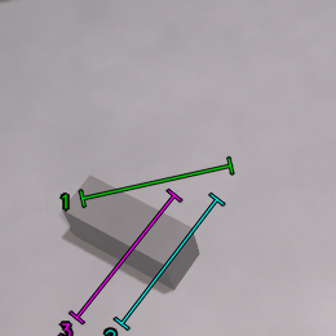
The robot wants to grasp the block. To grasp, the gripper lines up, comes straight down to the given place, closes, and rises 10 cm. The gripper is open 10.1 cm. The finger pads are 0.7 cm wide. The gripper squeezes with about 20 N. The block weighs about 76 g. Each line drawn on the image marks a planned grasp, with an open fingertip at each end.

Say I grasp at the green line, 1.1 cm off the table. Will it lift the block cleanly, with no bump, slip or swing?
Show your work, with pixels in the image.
Open fingertips: (82, 198) and (230, 165)
Way in: clear.
The fingers overlap it by 2.4 cm from their tips.
They only catch its edge, so the first finger pushes it aside.
Answer: No
